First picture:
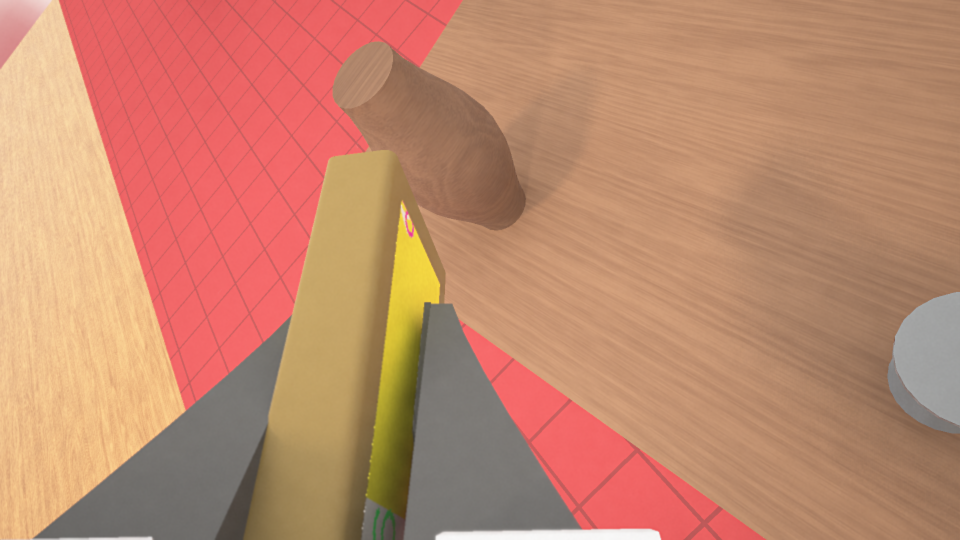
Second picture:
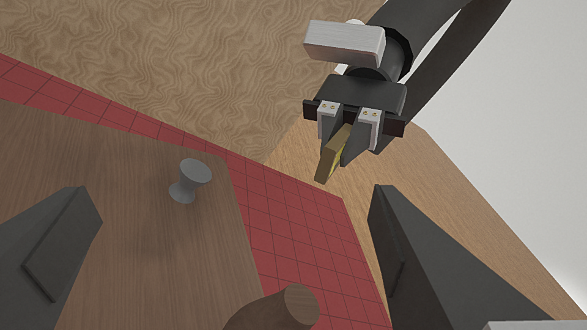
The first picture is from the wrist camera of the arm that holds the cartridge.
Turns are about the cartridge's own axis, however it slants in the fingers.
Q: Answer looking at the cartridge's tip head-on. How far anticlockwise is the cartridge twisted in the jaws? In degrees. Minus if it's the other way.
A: -11
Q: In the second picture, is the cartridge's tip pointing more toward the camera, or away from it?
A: toward
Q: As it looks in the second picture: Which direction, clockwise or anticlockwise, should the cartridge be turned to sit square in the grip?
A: anticlockwise
